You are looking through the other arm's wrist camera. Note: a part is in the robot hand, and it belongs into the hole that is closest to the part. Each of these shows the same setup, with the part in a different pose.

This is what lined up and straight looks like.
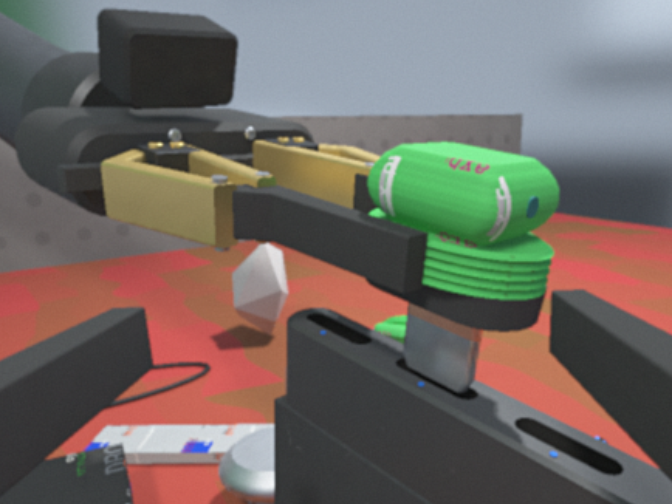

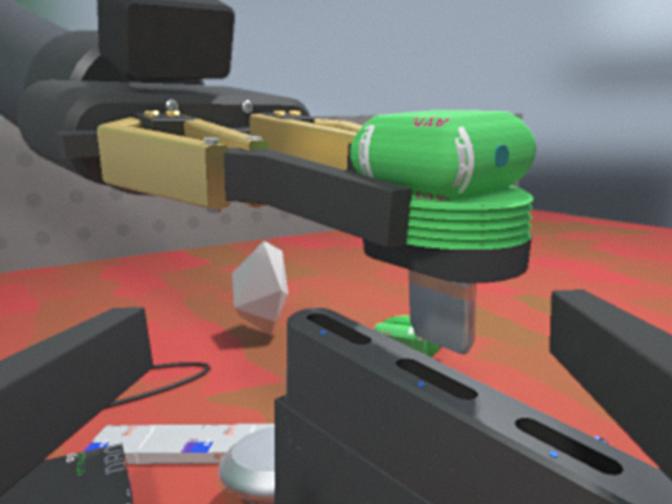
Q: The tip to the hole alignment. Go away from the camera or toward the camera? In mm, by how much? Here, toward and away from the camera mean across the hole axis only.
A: 6 mm toward
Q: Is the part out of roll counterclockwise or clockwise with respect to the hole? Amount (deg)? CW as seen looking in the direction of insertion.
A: 7.0° clockwise
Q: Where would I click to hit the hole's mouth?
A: (435, 377)
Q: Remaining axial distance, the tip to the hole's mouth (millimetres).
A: 9 mm

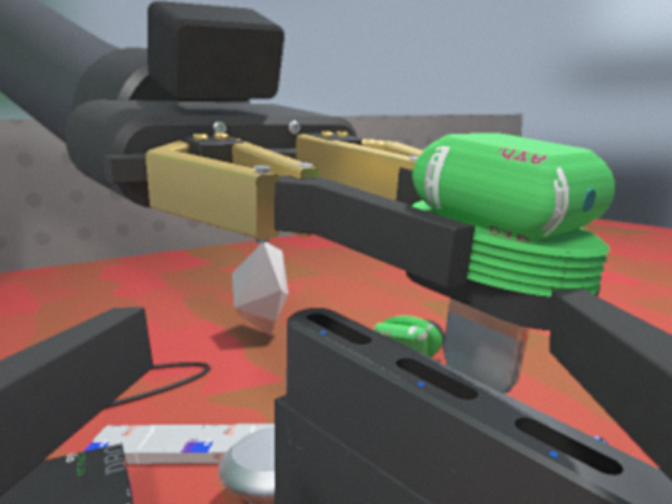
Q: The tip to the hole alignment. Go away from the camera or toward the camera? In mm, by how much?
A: 4 mm away
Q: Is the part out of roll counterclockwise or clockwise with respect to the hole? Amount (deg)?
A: 1.4° clockwise
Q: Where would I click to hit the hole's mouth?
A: (435, 377)
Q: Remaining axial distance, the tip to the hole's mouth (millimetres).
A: 5 mm

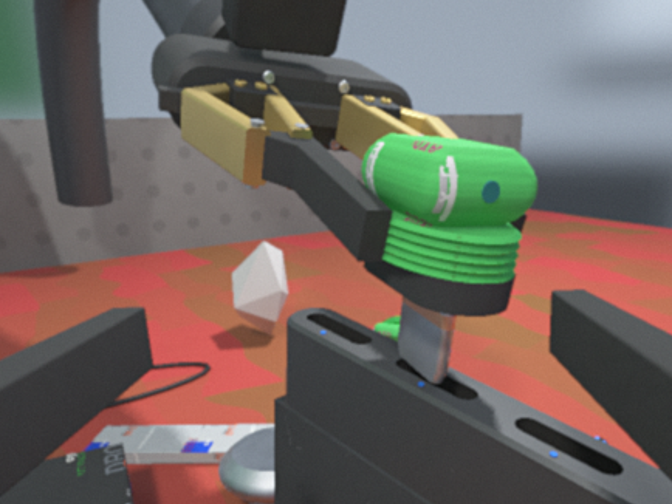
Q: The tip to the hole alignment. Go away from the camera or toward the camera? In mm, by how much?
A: 1 mm toward
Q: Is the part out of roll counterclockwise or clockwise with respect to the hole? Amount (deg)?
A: 20.5° clockwise
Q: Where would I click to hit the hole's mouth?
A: (435, 377)
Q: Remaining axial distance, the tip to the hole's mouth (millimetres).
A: 2 mm

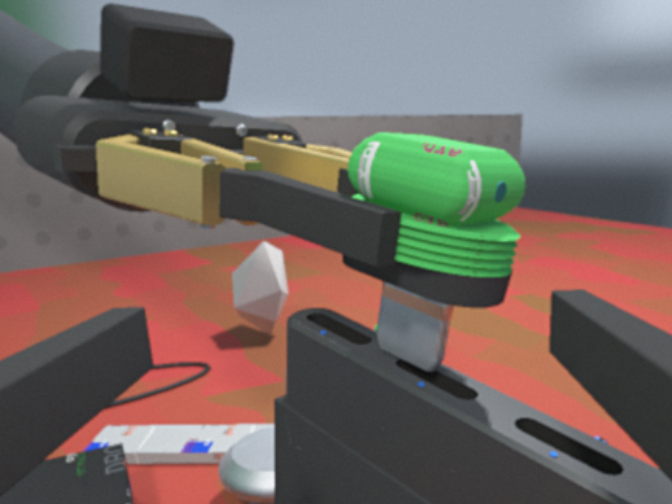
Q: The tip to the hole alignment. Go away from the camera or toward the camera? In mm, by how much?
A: 9 mm toward
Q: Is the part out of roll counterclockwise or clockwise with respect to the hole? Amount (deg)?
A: 2.0° counterclockwise
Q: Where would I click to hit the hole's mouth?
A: (435, 377)
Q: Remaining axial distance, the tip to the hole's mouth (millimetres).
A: 1 mm
